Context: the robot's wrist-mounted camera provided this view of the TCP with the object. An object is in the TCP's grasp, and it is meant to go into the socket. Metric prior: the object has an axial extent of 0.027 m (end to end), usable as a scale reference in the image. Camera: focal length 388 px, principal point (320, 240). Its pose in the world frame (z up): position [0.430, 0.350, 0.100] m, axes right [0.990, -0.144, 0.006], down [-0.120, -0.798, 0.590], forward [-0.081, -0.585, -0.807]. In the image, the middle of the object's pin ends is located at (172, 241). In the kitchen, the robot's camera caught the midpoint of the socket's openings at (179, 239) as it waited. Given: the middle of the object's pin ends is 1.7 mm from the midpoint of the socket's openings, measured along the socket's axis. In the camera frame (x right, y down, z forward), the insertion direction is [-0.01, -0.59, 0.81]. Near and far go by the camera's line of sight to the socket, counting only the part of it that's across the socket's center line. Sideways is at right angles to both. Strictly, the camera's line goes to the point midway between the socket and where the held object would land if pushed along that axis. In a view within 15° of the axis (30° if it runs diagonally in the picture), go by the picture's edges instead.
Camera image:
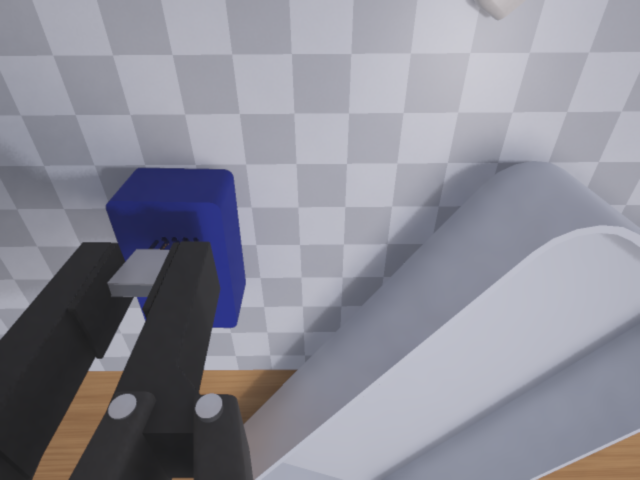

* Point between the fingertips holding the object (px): (154, 267)
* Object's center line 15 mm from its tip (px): (154, 266)
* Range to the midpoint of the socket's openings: 13.7 cm
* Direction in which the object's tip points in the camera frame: [0.03, -0.49, 0.87]
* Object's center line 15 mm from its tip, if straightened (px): (157, 271)
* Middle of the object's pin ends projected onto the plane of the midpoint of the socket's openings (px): (174, 238)
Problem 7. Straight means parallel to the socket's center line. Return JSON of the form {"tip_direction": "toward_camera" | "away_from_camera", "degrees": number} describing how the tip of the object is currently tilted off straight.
{"tip_direction": "away_from_camera", "degrees": 5}
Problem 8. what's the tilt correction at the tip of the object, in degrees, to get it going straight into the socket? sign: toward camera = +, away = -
+5°
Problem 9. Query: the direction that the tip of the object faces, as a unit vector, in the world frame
[0.02, -0.12, -0.99]
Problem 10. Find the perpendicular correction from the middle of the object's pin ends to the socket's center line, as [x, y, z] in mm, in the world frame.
[1.7, -0.7, 0.0]
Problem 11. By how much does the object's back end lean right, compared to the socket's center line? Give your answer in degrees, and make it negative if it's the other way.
-5
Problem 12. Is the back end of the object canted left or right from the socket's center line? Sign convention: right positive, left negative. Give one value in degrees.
-5
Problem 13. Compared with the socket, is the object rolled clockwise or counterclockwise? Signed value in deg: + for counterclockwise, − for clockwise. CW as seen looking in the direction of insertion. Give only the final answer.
2
